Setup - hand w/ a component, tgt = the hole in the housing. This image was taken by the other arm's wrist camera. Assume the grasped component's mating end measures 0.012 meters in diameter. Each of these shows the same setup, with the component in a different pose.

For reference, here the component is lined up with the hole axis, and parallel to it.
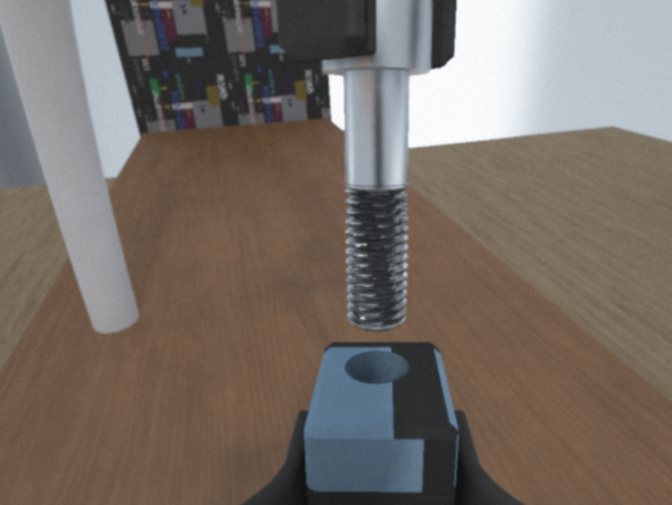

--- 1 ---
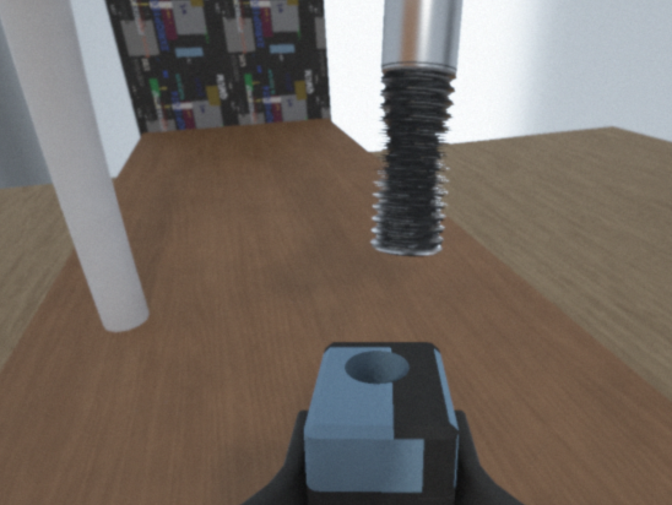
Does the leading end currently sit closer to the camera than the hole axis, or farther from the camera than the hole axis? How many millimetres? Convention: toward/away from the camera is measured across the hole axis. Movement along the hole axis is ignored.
12.5 mm closer

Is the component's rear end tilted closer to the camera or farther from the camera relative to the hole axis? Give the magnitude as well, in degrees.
5° farther

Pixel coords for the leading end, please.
(406, 249)

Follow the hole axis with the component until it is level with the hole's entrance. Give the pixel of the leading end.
(403, 402)

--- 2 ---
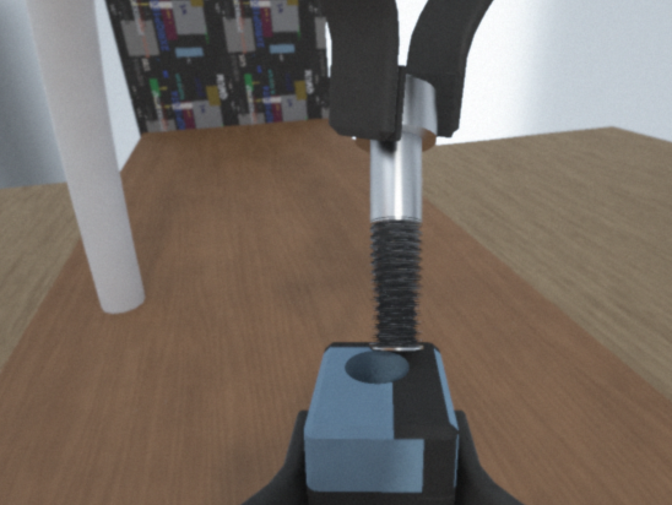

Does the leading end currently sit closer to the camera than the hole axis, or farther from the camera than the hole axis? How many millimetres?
2.7 mm farther

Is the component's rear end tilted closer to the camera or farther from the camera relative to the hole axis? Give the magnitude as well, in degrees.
25° farther

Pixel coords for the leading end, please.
(396, 349)

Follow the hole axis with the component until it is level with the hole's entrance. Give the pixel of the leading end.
(396, 359)
